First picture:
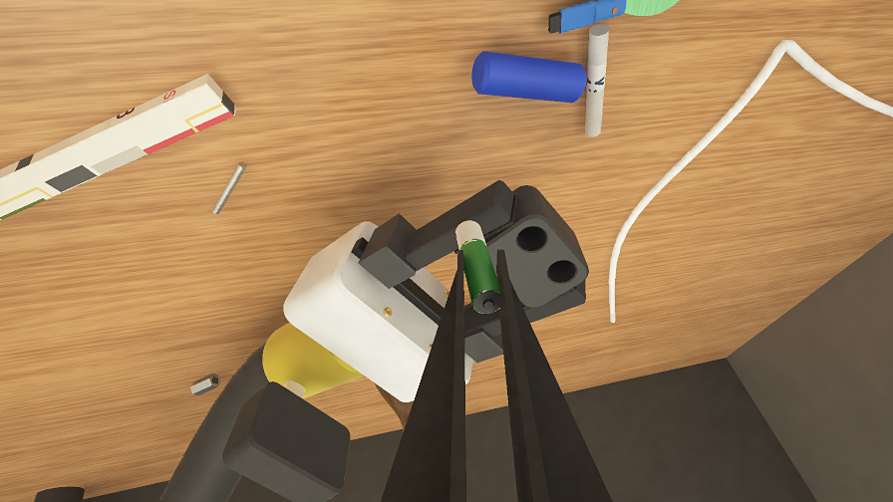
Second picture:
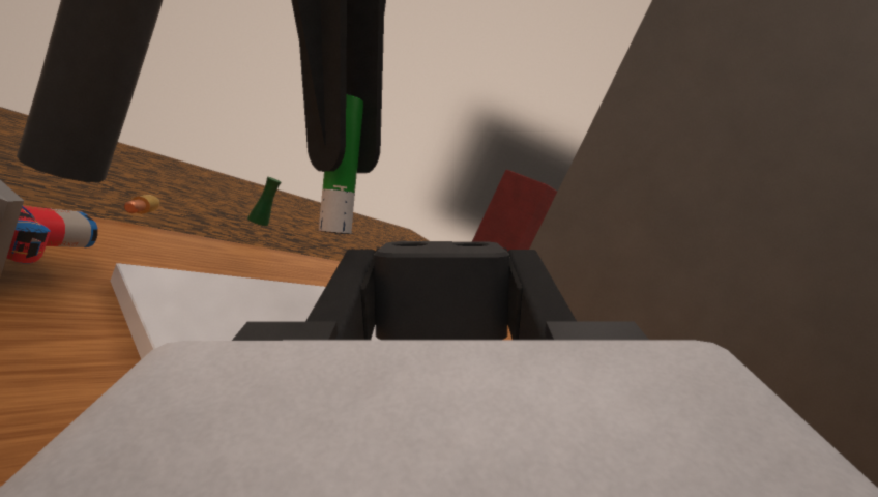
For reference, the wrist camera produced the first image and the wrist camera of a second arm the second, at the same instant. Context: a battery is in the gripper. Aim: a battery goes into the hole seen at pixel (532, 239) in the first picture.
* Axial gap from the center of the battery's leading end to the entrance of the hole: 6 mm

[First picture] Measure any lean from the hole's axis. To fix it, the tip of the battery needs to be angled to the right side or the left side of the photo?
It needs to be angled to the right side.
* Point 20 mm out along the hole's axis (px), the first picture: [538, 267]
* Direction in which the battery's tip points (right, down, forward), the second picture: [-0.10, 0.99, 0.03]

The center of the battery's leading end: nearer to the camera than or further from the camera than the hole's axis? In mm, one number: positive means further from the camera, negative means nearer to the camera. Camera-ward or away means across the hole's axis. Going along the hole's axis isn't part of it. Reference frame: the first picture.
-12

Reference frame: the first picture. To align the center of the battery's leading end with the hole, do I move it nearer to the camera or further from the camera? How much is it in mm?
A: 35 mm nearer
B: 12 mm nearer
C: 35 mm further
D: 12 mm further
D
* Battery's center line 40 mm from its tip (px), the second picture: [346, 111]
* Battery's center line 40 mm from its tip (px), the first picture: [485, 294]
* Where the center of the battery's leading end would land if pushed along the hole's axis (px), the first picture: [468, 224]
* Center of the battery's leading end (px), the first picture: [468, 231]
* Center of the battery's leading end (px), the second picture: [334, 232]
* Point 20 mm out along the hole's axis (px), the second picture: [409, 189]

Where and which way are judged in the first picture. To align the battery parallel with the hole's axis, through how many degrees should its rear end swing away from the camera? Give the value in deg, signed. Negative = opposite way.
-2.2

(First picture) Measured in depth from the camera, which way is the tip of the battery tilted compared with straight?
Toward the camera

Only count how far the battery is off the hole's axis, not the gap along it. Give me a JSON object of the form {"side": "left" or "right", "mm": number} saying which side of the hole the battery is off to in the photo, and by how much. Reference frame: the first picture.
{"side": "left", "mm": 25}
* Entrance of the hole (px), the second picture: [409, 244]
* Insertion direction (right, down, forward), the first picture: [0.03, -0.56, 0.83]
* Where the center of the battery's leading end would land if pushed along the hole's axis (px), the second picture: [335, 249]

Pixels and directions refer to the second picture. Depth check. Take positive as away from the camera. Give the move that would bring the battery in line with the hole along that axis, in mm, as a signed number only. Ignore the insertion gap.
+12

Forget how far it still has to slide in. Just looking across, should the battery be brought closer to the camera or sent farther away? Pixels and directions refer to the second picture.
farther away
